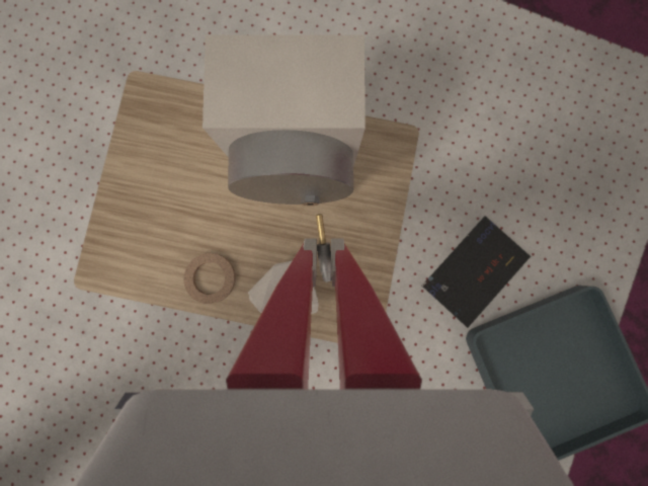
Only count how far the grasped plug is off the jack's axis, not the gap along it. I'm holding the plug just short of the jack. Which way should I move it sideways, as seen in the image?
Left.

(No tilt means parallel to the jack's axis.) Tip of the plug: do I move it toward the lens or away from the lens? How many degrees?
Away from the lens, 16°

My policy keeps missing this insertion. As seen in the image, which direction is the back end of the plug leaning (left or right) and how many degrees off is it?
Right, 8 degrees

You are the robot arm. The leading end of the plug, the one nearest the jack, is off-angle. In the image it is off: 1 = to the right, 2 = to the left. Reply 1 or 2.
2
